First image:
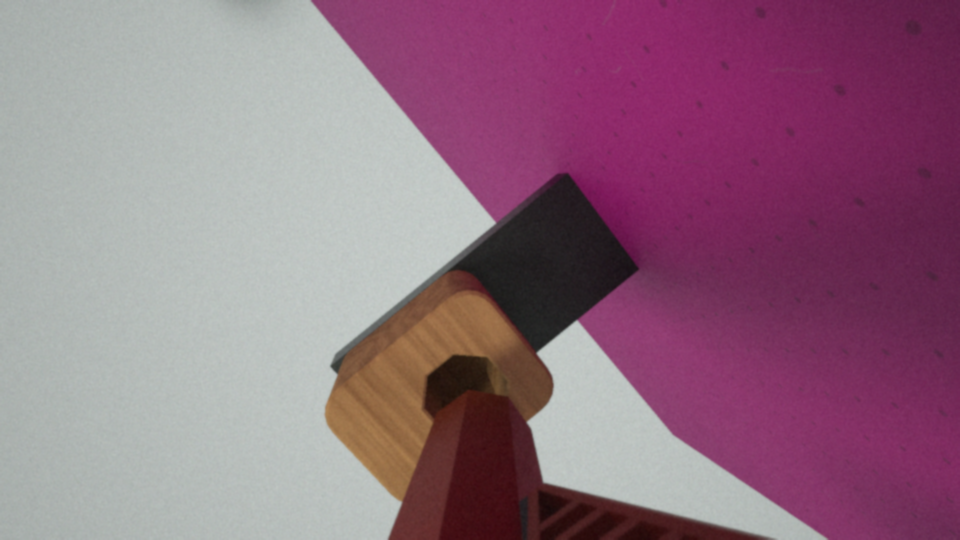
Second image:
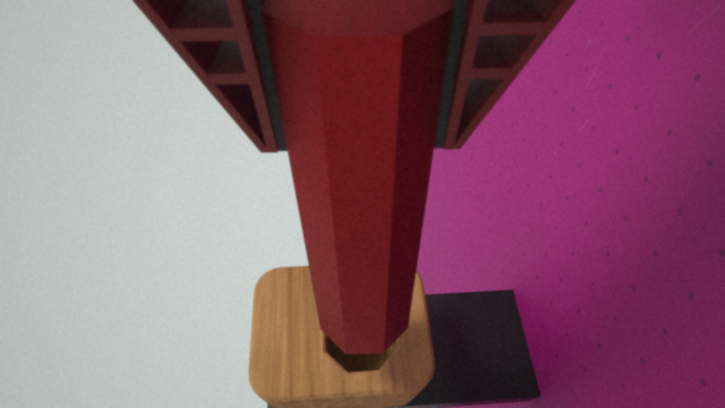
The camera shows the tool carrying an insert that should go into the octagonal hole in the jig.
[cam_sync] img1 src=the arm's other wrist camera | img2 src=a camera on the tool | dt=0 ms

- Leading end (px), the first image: [480, 440]
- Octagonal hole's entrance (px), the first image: [466, 395]
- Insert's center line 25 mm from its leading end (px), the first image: [478, 468]
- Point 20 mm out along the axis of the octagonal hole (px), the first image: [472, 416]
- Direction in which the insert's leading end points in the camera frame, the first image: [0.03, -0.01, 1.00]
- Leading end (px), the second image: [363, 312]
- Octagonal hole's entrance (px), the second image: [360, 333]
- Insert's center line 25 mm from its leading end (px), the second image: [363, 273]
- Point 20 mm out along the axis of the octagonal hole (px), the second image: [362, 319]
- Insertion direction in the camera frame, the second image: [-0.03, 0.52, 0.85]
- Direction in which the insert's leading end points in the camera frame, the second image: [0.01, 0.68, 0.74]
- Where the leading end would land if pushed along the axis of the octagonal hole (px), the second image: [361, 337]
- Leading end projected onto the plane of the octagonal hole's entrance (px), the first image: [469, 398]

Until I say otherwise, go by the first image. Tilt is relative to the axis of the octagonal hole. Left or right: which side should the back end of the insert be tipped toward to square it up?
Right

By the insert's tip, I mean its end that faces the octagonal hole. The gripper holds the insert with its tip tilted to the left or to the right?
The tip is tilted to the right.

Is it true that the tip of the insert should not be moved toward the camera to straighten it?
No

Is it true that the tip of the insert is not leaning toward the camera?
Yes

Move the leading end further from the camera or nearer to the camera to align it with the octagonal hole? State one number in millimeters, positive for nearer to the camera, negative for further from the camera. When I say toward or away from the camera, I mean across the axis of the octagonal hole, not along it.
1.5

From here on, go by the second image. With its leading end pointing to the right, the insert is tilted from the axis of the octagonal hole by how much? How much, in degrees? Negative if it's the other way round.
2

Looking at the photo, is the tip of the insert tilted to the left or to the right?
To the right.

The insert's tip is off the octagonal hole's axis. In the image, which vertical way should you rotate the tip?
Up

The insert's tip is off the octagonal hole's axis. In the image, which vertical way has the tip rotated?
Down
